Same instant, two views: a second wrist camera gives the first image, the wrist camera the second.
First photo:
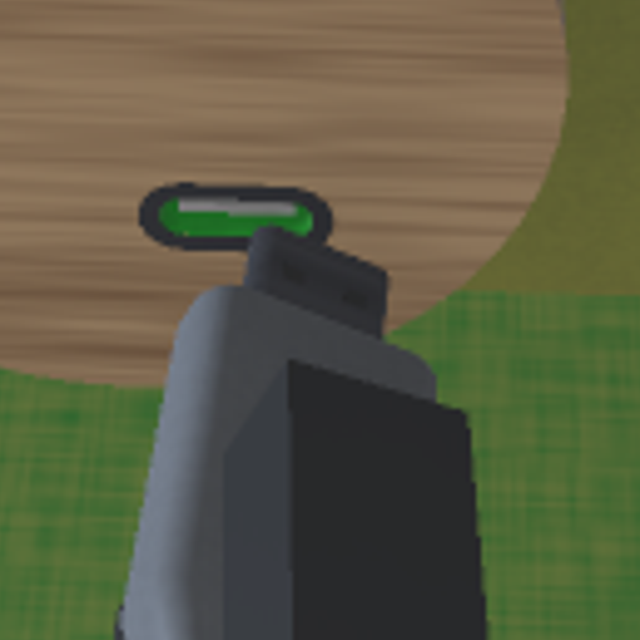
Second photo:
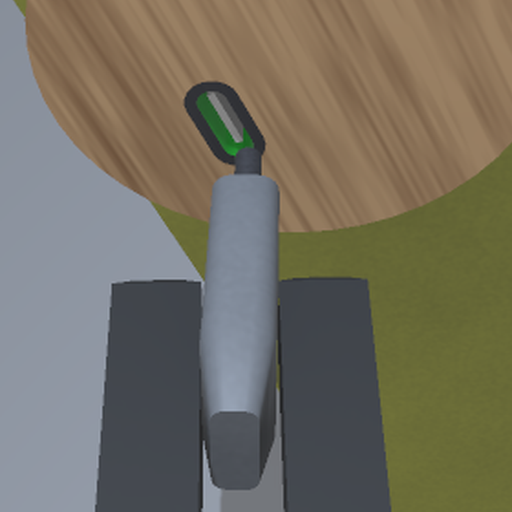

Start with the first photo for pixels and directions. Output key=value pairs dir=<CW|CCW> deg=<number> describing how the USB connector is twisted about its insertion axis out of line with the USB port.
dir=CW deg=24

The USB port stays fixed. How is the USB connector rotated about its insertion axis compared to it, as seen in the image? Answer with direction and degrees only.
clockwise 24 degrees

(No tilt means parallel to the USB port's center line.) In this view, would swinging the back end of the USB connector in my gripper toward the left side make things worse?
Yes

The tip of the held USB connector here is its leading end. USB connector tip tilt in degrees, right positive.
4

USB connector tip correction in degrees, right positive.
-4

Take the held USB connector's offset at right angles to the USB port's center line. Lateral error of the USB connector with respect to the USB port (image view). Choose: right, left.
Right

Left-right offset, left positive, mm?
-4.9 mm

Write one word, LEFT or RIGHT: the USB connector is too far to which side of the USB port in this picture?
RIGHT
